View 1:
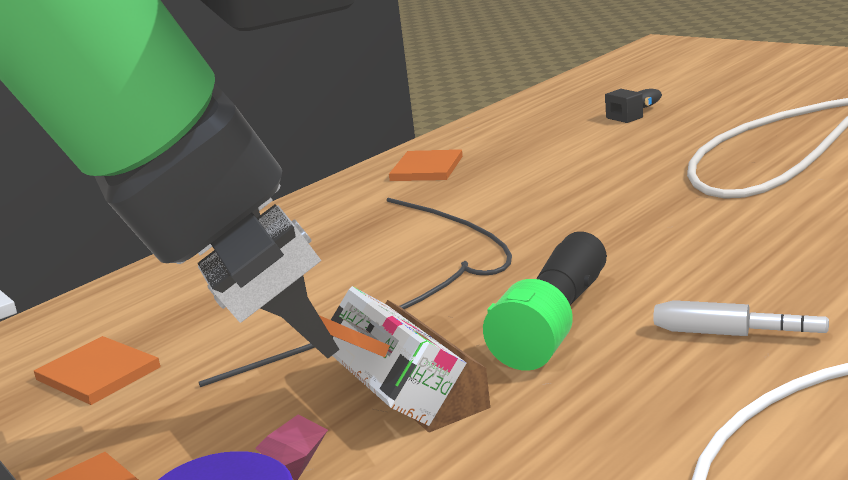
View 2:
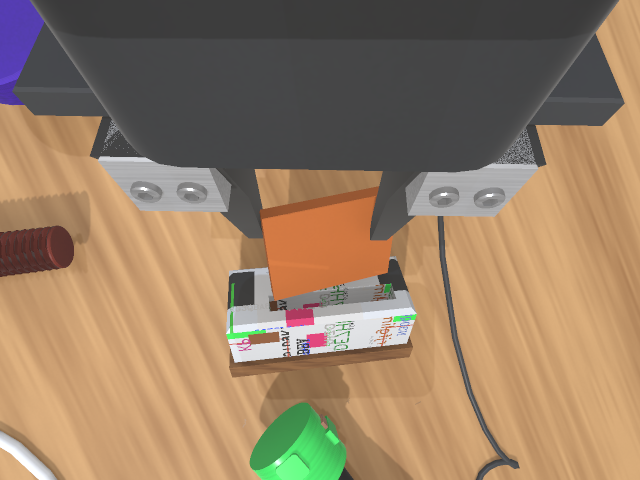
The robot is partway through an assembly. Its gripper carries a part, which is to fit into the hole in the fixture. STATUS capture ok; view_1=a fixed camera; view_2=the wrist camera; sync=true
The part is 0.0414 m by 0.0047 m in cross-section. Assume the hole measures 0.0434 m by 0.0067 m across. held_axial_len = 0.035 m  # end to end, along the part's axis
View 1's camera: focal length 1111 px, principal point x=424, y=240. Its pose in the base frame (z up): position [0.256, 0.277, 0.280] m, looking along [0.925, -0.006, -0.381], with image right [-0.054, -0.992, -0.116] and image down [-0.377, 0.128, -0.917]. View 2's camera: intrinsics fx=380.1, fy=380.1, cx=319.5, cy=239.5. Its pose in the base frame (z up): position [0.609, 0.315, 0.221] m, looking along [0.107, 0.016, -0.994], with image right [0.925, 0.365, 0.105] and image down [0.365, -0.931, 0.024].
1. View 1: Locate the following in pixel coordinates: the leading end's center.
x=357, y=339
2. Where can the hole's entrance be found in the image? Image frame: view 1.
x=367, y=327
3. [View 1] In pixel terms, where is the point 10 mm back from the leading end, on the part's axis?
x=337, y=331
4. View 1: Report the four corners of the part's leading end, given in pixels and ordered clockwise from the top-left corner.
x=332, y=322, x=390, y=345, x=385, y=357, x=327, y=333
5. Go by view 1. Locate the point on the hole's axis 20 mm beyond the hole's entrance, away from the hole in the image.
x=328, y=307
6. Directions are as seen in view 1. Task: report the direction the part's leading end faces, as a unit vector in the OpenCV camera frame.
[0.72, 0.37, 0.58]
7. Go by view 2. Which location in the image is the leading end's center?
x=330, y=281
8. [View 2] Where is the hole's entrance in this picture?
x=332, y=297
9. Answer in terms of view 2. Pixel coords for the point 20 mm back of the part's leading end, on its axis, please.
x=330, y=239
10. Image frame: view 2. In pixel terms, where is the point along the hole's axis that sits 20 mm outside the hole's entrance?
x=335, y=258
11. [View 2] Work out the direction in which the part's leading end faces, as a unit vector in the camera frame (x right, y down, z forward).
[0.02, 0.74, 0.67]
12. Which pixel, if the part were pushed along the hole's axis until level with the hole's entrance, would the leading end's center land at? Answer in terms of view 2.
x=330, y=283
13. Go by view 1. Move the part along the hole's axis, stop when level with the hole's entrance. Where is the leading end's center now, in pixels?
x=359, y=340
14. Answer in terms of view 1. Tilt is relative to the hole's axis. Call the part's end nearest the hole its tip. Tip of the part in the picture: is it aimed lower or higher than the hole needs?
higher
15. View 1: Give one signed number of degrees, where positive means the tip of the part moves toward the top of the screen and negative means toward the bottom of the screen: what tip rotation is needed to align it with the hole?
-3
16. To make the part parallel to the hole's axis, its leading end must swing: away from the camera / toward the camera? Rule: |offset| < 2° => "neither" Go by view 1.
neither
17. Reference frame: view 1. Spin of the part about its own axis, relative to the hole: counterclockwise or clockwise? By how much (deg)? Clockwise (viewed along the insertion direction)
Counterclockwise, 10°
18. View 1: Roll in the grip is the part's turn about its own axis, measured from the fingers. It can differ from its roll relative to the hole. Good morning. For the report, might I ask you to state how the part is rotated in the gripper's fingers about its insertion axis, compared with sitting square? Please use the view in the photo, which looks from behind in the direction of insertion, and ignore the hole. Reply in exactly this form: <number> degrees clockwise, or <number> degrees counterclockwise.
18 degrees counterclockwise
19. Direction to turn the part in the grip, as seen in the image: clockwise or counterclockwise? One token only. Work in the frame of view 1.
clockwise
